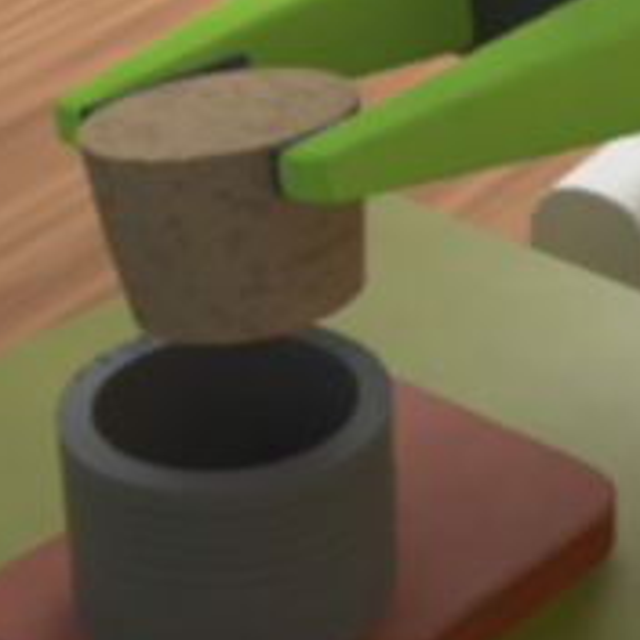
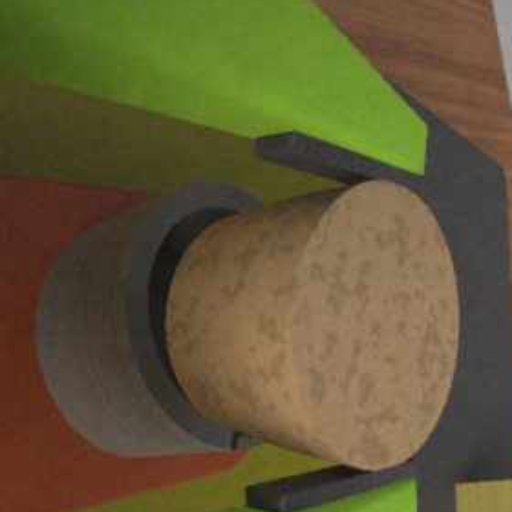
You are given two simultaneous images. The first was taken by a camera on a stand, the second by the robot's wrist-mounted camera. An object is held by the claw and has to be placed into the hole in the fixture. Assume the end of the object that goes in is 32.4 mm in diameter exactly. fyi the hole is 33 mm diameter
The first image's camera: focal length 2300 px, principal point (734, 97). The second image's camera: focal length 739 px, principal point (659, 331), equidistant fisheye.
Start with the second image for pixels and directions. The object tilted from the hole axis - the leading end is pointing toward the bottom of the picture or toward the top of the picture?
Up
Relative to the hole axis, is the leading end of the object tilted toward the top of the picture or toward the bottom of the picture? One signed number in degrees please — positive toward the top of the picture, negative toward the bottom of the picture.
9.5
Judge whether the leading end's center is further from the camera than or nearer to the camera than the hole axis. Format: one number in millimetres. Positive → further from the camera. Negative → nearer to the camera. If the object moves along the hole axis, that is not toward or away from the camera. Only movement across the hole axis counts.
-7.5
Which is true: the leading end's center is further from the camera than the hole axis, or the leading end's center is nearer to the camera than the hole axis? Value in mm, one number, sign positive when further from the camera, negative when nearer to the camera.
-7.5
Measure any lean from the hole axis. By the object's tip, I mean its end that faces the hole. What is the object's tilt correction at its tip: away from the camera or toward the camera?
The tip needs 2.0° toward the camera.
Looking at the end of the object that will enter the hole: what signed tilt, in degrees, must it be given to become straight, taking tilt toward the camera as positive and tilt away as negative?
2.0°
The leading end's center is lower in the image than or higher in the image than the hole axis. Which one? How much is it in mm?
1.8 mm lower
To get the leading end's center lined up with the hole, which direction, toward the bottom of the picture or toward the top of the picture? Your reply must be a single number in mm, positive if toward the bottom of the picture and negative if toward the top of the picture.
-1.8
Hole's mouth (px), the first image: (227, 398)
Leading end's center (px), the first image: (250, 296)
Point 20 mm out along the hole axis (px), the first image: (218, 258)
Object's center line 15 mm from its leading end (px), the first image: (231, 185)
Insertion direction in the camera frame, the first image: [-0.04, 0.91, 0.41]
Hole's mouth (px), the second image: (231, 312)
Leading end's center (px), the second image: (246, 321)
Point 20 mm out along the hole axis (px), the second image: (326, 289)
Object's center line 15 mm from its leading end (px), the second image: (326, 324)
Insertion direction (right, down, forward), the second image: [-0.96, 0.15, 0.24]
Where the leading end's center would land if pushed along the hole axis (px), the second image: (198, 333)
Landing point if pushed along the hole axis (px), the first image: (254, 368)
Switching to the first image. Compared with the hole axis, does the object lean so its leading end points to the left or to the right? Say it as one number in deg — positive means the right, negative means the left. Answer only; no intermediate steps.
5.9
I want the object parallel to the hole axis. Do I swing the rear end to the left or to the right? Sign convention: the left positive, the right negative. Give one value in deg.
-5.9
